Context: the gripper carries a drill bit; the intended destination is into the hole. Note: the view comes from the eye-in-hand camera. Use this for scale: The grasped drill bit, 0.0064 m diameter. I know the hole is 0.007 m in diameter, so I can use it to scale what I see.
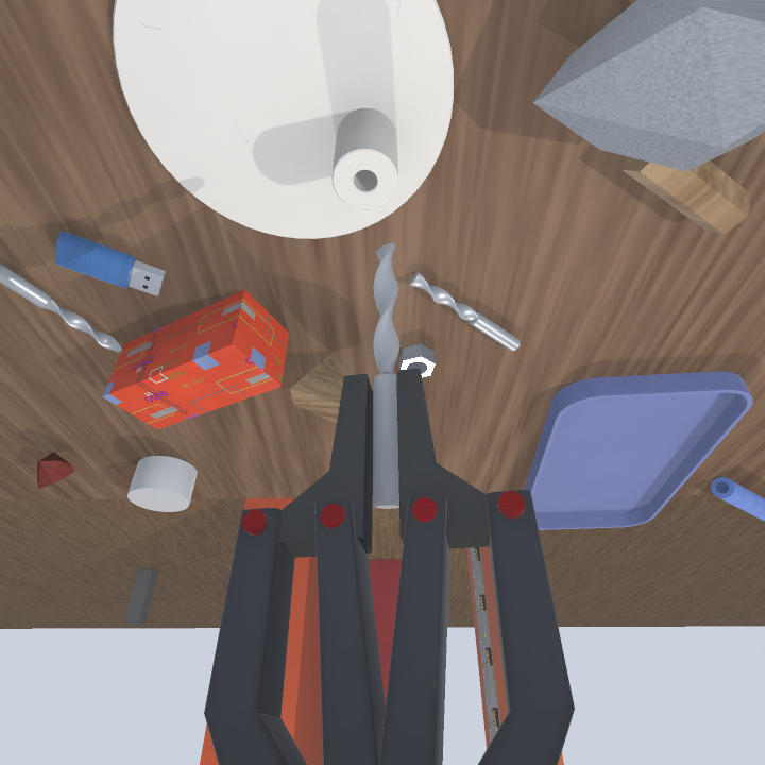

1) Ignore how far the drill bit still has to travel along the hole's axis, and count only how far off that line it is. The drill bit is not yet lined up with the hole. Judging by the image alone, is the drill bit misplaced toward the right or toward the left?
Toward the right

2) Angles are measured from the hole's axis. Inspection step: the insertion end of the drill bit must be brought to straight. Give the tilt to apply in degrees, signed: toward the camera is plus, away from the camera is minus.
-14°

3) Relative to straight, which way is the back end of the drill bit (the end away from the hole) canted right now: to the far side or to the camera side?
Far side

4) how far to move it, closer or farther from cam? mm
closer, 0.8 mm

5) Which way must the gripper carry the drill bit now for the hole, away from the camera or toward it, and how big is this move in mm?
Toward the camera, 0.8 mm.

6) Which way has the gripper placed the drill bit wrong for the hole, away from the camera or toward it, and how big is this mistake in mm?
Away from the camera, 0.8 mm.
